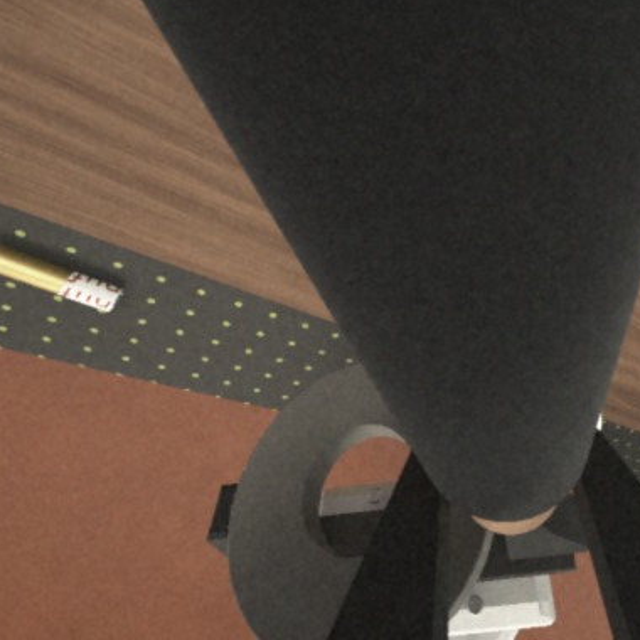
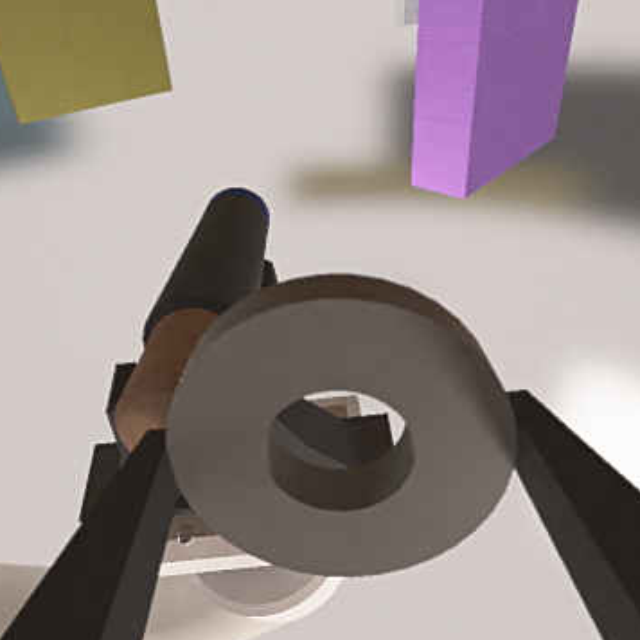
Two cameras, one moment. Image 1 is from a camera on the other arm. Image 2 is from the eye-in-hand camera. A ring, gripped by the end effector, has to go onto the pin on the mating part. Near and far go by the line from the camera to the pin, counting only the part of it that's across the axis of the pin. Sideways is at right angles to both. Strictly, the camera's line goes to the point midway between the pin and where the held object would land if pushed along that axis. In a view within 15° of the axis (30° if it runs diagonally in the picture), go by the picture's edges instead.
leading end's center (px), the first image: x=359, y=485
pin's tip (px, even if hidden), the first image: x=508, y=472
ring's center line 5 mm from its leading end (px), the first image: x=366, y=490
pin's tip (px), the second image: x=169, y=430
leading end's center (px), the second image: x=336, y=415
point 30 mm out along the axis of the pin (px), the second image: x=113, y=604
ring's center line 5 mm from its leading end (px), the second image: x=337, y=435
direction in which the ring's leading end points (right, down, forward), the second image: [0.05, -0.32, 0.95]
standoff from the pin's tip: 2 mm
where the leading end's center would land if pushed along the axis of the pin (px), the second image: x=335, y=407
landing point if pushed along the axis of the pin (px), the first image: x=356, y=482

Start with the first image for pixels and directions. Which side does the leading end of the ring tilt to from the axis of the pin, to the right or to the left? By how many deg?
4° left

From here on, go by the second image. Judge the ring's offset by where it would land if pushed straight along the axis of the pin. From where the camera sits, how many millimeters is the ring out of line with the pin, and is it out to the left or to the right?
31 mm, to the right

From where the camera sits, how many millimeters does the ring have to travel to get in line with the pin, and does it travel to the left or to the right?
31 mm, to the left
